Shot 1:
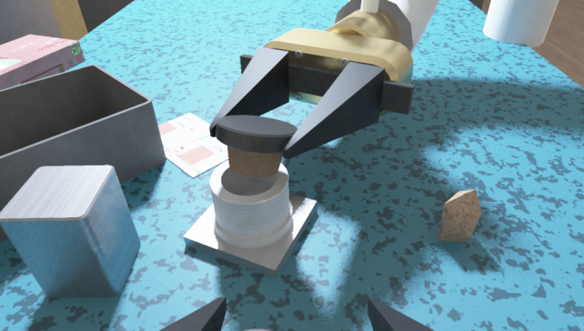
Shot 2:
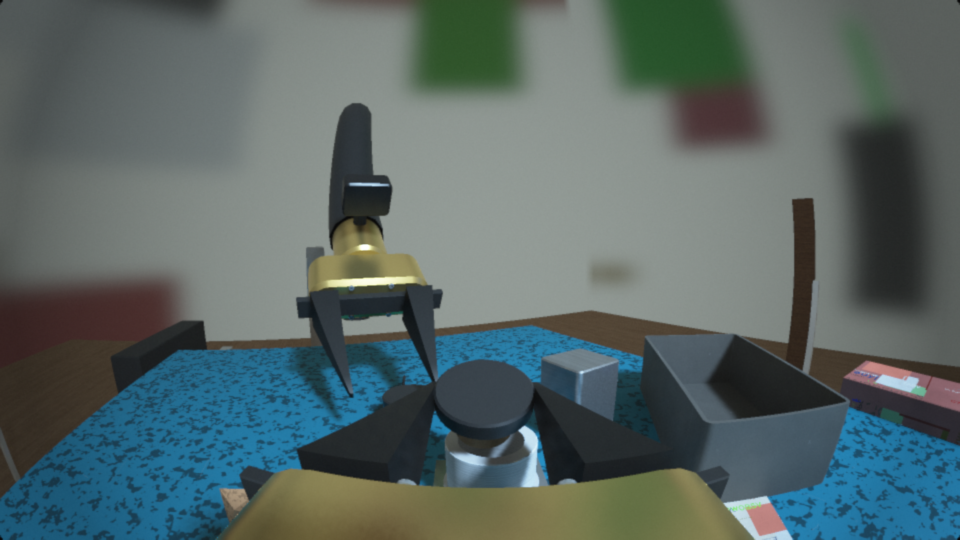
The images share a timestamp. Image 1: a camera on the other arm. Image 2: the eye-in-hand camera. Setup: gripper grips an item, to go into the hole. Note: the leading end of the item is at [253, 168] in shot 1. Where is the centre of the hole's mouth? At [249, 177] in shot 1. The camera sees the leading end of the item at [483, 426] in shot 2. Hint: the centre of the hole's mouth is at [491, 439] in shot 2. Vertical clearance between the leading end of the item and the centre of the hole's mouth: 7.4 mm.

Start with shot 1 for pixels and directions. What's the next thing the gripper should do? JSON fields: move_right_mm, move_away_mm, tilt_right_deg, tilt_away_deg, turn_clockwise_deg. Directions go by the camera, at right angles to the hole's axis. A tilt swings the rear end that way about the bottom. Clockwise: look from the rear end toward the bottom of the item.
{"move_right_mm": -3.0, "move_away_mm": 2.1, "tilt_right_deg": -11, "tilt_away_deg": -17, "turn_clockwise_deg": 0}
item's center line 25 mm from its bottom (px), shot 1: [258, 125]
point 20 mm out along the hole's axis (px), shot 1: [246, 148]
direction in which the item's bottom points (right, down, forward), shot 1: [-0.13, 0.94, 0.31]
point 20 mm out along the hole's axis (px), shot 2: [491, 403]
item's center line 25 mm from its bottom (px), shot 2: [484, 389]
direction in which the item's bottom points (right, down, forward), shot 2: [-0.01, 0.92, 0.38]
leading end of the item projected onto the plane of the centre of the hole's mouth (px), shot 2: [483, 439]
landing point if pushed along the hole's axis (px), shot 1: [254, 178]
